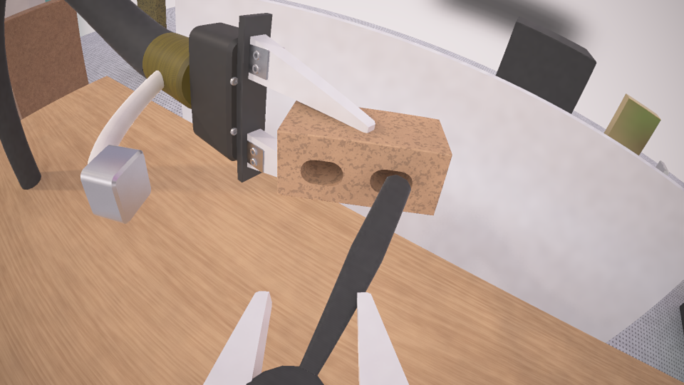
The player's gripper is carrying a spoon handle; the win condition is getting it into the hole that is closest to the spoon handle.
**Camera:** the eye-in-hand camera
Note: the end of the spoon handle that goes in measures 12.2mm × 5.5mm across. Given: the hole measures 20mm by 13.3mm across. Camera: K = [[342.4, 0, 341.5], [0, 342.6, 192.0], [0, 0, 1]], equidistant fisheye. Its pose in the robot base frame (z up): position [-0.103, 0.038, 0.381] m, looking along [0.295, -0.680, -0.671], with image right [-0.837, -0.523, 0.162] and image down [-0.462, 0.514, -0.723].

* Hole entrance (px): [391, 182]
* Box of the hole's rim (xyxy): [369, 169, 412, 195]
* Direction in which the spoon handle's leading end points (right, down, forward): [0.38, -0.57, 0.73]
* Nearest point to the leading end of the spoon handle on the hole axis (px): [391, 186]
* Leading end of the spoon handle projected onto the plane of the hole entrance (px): [400, 176]
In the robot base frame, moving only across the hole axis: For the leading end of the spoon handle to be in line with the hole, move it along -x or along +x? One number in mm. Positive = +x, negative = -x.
+3
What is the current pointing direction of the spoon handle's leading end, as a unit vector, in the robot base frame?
[0.16, -0.99, -0.02]
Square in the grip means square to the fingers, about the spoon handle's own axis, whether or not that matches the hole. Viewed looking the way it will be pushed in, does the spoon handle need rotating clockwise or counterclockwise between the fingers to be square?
counterclockwise
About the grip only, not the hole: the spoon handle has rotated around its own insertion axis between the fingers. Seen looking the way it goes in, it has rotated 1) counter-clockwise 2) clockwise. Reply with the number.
2
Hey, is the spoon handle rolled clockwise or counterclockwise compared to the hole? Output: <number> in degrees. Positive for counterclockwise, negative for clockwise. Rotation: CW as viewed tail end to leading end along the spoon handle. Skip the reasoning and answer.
-14
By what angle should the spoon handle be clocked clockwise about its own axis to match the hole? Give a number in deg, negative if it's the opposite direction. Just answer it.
-14
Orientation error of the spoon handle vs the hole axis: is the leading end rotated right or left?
Right
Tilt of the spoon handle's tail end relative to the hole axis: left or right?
Left
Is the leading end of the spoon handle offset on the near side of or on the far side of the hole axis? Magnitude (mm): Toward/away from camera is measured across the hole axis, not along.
3 mm to the near side
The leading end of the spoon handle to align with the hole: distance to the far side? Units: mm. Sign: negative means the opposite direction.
+3
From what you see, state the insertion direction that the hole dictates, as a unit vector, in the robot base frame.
[0.42, -0.90, -0.11]
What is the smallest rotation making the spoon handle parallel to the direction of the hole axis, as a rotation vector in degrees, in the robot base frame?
[6, 1, 16]
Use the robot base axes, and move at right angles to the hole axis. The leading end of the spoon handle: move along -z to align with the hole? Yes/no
Yes
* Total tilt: 17°
